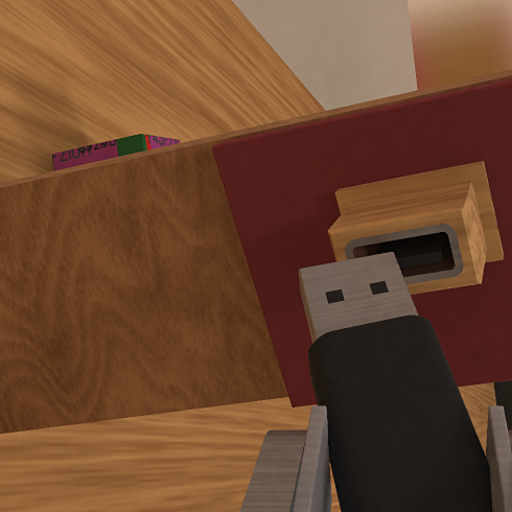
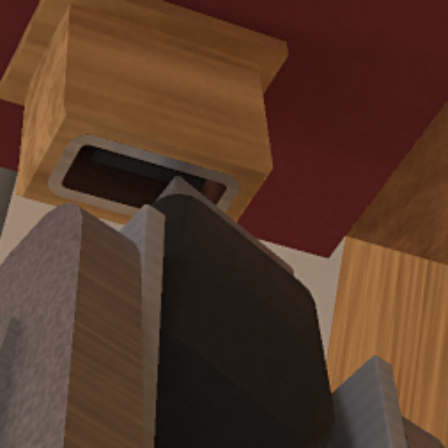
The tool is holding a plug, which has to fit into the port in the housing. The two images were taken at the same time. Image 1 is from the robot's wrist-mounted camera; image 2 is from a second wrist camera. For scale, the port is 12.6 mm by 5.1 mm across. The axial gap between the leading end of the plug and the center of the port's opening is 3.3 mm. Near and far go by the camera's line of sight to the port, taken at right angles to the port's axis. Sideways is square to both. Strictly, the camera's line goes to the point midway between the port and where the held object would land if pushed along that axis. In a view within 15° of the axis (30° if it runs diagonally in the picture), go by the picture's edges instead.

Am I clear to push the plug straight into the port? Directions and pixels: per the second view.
No. Tilt the plug's tail end 4.0 degrees to the right and 35.0 degrees further from the camera, pivoting on its tip. Roll it 13.8 degrees anticlockwise, as seen from its tail end. Shift the plug 5.7 mm to the left and 3.5 mm nearer to the camera. Then guide it straight in.
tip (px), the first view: [346, 271]
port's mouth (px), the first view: [403, 258]
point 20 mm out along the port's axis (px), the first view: [369, 329]
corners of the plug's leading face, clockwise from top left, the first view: [297, 267], [393, 249], [392, 275], [300, 292]
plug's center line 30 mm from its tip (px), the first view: [417, 495]
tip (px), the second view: [218, 243]
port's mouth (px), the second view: [144, 185]
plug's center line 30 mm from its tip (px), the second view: [204, 386]
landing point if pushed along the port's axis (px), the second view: [215, 211]
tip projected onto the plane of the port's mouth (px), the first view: [353, 261]
